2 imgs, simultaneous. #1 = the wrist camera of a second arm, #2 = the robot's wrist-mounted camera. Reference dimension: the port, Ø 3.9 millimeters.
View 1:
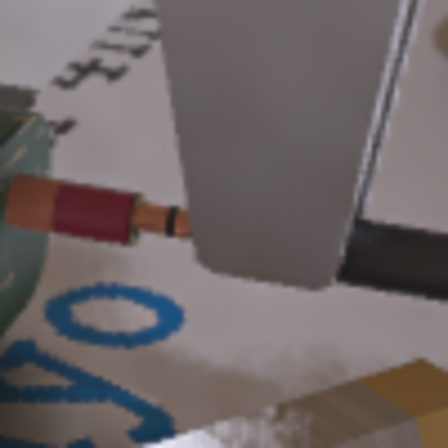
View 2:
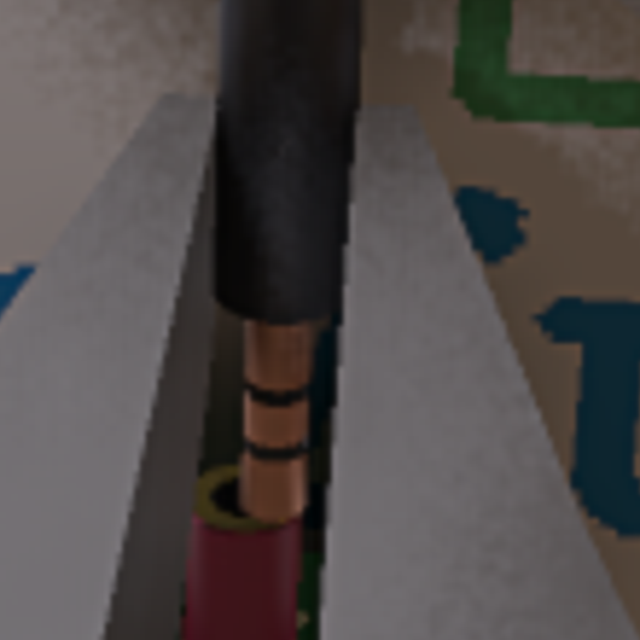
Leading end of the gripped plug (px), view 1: (134, 215)
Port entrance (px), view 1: (137, 220)
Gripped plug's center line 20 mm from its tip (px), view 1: (305, 244)
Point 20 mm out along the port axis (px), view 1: (307, 248)
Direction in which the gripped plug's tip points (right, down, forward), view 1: [-0.95, -0.15, 0.29]
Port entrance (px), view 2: (244, 497)
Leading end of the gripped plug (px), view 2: (272, 510)
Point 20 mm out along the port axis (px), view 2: (255, 177)
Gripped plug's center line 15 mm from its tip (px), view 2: (281, 271)
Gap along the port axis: 0.2 mm
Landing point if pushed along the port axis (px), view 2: (272, 512)
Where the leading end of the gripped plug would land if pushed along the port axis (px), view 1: (133, 215)
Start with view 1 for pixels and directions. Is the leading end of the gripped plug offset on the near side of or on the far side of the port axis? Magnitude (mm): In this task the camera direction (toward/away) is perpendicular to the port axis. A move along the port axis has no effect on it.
2.0 mm to the near side
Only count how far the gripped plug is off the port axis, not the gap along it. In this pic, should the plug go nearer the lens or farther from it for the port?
Farther
